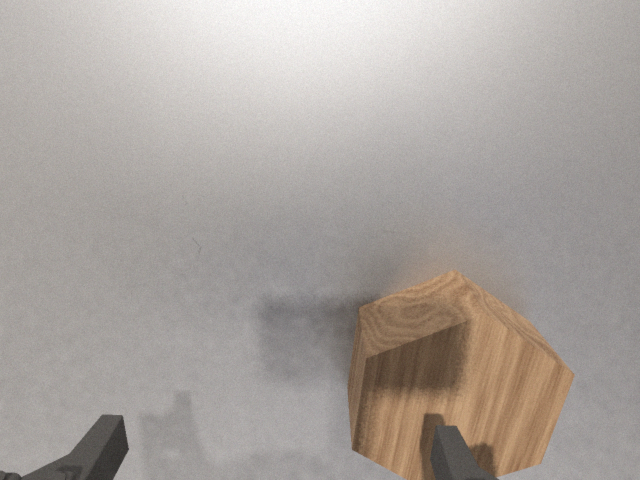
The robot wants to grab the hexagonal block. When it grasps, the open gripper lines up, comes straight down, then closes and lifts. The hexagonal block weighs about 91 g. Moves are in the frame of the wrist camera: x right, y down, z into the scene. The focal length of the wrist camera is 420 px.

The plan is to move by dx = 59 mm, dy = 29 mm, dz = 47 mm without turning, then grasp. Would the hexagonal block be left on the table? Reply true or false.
true

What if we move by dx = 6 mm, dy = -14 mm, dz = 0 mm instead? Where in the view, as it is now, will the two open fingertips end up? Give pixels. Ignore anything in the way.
[146, 387] and [453, 396]

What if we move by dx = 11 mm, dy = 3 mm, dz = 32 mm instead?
[192, 402] and [439, 410]

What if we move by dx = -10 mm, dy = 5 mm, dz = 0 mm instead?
[95, 450] and [402, 460]

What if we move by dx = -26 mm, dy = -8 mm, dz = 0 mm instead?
[44, 407] and [351, 417]

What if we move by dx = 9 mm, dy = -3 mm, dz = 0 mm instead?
[155, 424] and [462, 434]
